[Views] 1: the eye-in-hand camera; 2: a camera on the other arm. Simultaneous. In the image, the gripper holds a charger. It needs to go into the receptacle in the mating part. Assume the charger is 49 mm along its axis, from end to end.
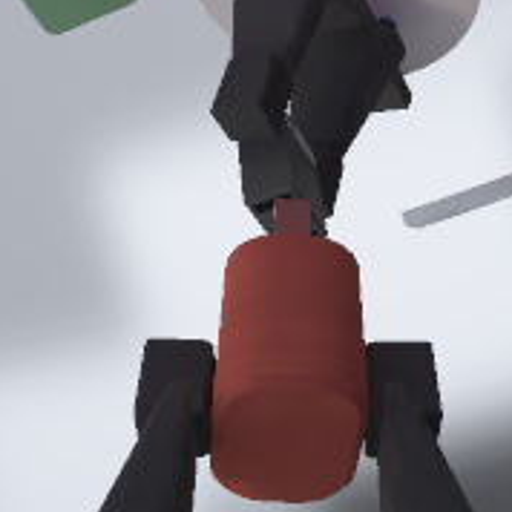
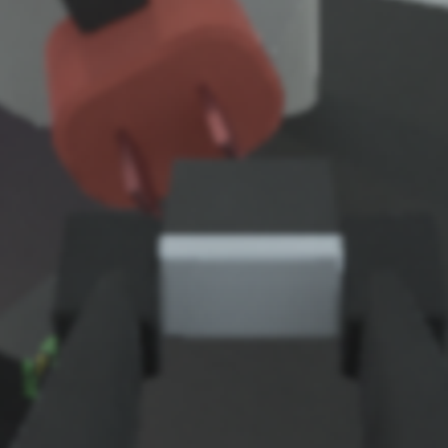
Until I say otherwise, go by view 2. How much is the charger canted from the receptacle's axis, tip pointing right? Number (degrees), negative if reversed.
11.0
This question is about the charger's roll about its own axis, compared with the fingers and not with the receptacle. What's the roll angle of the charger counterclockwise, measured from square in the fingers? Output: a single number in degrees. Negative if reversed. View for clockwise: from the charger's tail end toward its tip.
-3.9
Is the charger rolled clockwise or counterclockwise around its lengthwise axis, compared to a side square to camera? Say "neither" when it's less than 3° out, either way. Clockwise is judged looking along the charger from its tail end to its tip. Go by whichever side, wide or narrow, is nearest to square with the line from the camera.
Clockwise
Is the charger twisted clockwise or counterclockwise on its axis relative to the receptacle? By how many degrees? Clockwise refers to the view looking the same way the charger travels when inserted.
28.3° clockwise
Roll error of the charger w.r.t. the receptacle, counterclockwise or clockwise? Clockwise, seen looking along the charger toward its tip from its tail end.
Clockwise
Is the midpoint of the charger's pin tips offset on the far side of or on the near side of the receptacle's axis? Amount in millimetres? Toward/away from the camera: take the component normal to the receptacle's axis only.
3 mm to the far side
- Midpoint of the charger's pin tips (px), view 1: (289, 228)
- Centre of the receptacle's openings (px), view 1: (287, 222)
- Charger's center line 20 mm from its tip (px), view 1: (288, 307)
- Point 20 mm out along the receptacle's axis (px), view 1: (299, 306)
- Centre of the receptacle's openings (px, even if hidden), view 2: (250, 195)
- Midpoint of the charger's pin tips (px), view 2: (190, 185)
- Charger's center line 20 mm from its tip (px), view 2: (169, 117)
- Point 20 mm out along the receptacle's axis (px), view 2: (250, 128)
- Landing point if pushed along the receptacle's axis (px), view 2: (187, 214)
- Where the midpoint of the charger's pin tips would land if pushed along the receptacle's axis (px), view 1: (284, 195)
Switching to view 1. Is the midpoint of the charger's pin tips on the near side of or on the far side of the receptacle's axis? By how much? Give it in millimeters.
8 mm to the near side
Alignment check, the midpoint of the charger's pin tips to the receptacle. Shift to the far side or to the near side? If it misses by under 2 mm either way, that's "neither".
Far side
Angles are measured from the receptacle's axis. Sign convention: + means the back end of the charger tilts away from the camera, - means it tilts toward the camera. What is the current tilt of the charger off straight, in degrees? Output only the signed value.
-9.6
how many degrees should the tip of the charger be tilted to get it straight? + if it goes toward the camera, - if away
+9.6°
